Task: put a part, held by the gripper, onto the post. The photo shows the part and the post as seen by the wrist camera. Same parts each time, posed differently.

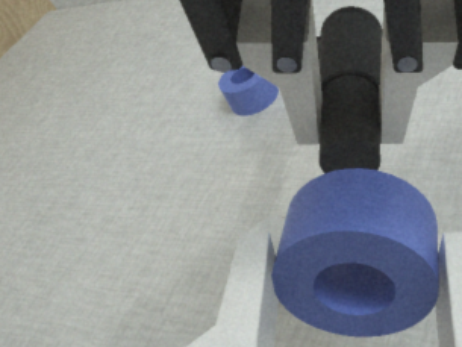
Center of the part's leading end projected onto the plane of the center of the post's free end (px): [361, 153]
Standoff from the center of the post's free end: 2.49 cm

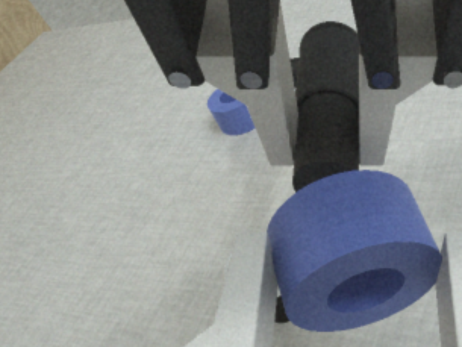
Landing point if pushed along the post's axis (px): [342, 184]
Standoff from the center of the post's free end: 1.29 cm

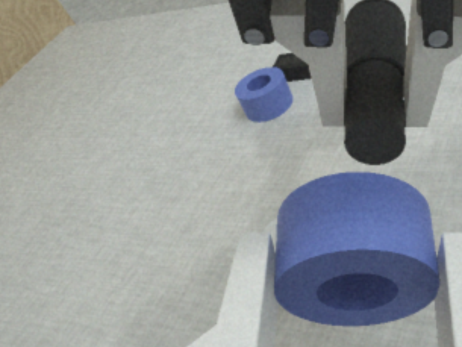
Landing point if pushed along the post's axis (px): [356, 136]
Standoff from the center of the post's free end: 2.99 cm

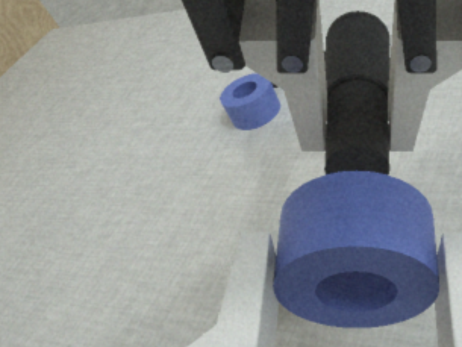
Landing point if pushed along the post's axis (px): [357, 169]
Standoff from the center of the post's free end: 1.76 cm

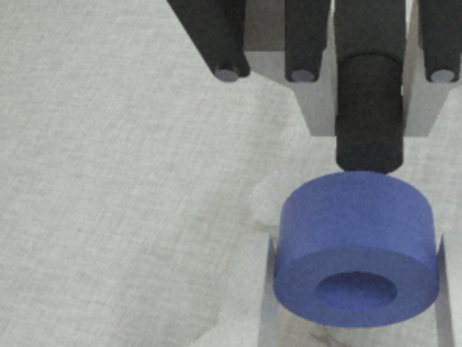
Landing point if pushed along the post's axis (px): [357, 163]
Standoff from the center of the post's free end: 1.66 cm

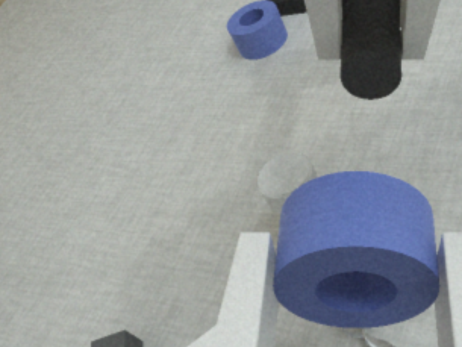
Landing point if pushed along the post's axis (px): [358, 85]
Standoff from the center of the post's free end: 4.63 cm

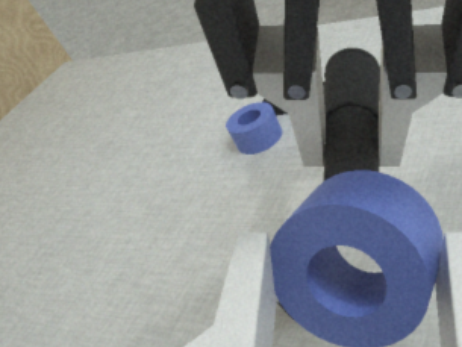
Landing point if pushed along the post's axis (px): [368, 153]
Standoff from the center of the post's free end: 3.23 cm

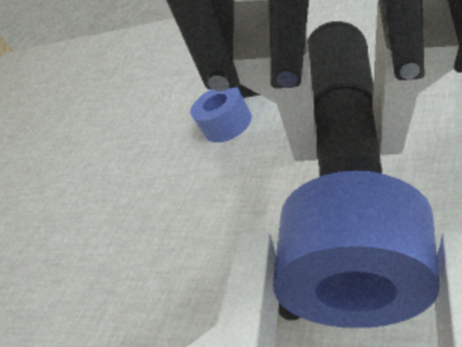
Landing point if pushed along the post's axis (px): [350, 165]
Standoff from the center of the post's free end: 1.92 cm
